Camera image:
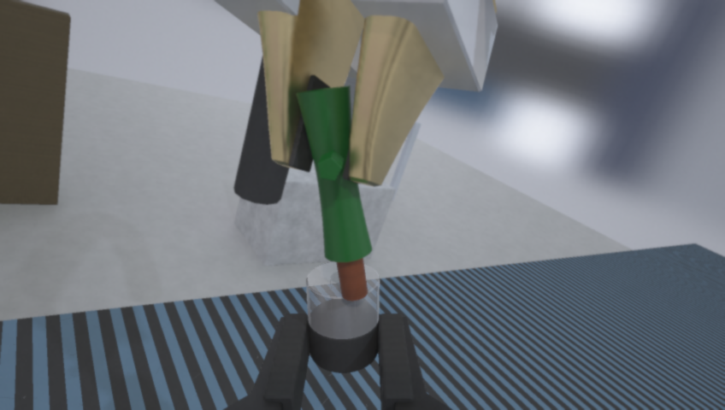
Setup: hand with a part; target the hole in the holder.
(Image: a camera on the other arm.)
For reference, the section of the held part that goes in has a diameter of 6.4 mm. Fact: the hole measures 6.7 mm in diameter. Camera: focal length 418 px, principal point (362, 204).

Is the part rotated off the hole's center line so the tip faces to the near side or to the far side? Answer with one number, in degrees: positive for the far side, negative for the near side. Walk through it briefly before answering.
Tip at (354, 294)
30 mm back along its center line: (336, 174)
If it were straight, that would be at (354, 175)
The difference has a component of 2.3 px to the far side
At about 1.32 px/mm, that's 2.3 / 1.32 = 1.7 mm
Its tail end leans asin(1.7 / 30) = 3° that way, so its tip points to the near side
So: -3
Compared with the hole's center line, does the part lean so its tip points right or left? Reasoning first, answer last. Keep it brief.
Tip at (354, 294)
30 mm back along its center line: (336, 174)
If it were straight, that would be at (354, 175)
The difference has a component of 17.5 px left
At about 4.57 px/mm, that's 17.5 / 4.57 = 3.8 mm
Its tail end leans asin(3.8 / 30) = 7° that way, so its tip points right
So: Right
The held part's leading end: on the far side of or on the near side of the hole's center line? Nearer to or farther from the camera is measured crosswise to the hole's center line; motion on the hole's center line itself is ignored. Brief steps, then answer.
Tip at (354, 294), hole at (342, 277)
Gap along the axis ≈ 1.4 mm
Pushed straight in, it lands at (355, 299)
Its miss has a component of 22.4 px to the near side
Scale that way ≈ 2.11 px/mm
Offset = 22.4 / 2.11 = 10.6 mm
So: Near side
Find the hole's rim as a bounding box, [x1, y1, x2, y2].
[330, 270, 355, 283]
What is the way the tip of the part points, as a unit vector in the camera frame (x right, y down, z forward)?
[0.13, 0.94, 0.30]
